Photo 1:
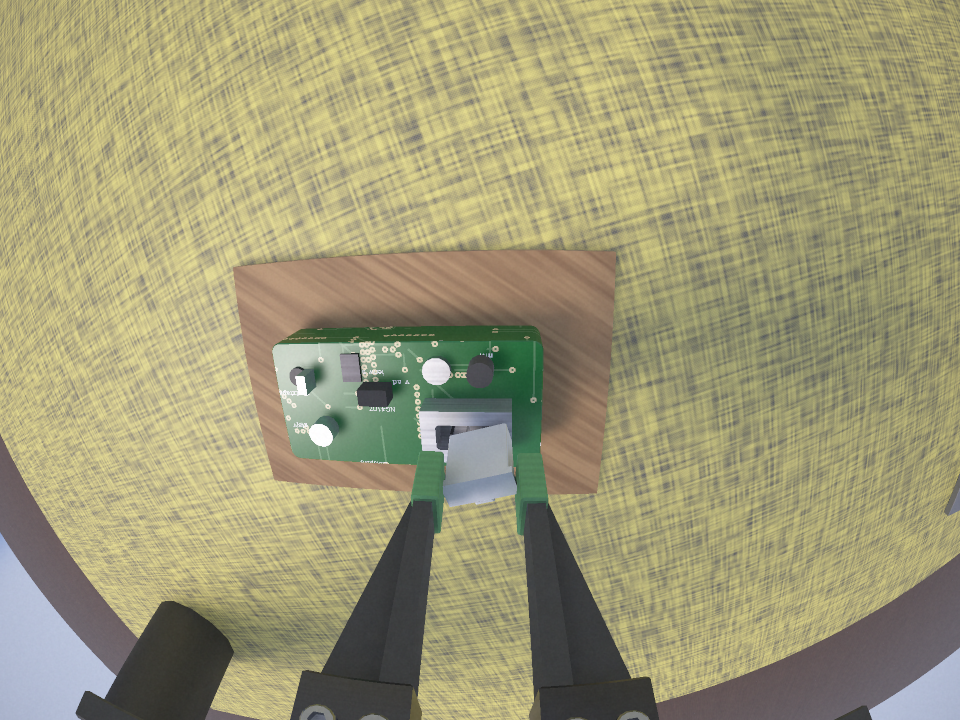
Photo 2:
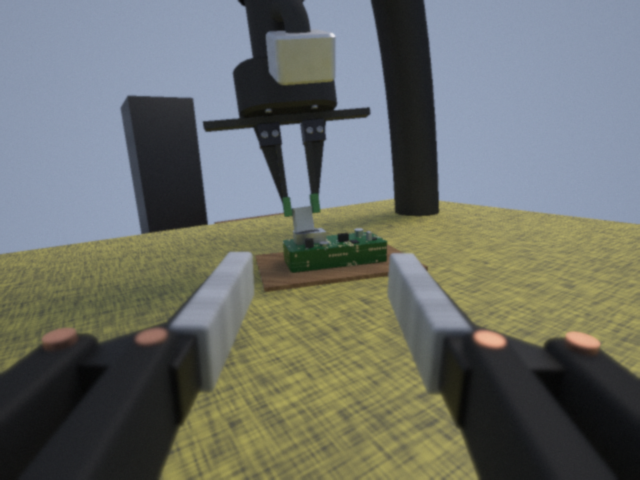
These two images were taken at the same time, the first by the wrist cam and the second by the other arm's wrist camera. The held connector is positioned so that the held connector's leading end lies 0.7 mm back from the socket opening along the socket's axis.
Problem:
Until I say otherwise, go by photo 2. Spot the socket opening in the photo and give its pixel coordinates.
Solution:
(309, 231)
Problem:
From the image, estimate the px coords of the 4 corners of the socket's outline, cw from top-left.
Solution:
(298, 231), (317, 229), (320, 231), (300, 233)
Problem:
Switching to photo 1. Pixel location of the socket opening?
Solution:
(465, 438)
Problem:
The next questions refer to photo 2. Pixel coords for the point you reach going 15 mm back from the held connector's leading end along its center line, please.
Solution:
(302, 212)
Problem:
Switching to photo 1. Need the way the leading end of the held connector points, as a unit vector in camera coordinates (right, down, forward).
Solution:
[0.01, -0.48, 0.88]
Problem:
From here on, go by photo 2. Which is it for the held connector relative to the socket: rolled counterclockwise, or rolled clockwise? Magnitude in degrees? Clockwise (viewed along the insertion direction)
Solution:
Counterclockwise, 15 deg
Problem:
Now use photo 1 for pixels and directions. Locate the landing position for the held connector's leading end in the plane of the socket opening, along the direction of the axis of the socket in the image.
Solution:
(480, 437)
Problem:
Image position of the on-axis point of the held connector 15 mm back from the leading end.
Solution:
(479, 477)
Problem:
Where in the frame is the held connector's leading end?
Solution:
(480, 438)
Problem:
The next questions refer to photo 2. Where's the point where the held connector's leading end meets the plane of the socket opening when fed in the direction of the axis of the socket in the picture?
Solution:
(304, 231)
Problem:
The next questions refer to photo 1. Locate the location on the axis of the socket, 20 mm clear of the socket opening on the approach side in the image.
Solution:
(457, 480)
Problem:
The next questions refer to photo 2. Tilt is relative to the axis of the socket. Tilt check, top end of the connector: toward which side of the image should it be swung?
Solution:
Right
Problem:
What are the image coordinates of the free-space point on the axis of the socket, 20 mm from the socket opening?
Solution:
(308, 207)
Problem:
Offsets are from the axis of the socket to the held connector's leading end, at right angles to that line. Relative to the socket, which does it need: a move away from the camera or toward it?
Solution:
away
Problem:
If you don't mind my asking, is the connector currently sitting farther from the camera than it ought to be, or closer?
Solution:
closer
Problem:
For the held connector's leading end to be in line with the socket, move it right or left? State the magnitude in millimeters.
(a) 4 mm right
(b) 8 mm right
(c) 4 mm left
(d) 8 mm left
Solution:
a
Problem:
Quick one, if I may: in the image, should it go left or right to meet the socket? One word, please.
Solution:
right
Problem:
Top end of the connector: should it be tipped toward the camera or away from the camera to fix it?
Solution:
toward
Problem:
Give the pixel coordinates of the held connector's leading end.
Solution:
(304, 230)
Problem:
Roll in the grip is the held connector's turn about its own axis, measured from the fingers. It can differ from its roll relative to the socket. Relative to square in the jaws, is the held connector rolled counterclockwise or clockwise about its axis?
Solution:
Counterclockwise
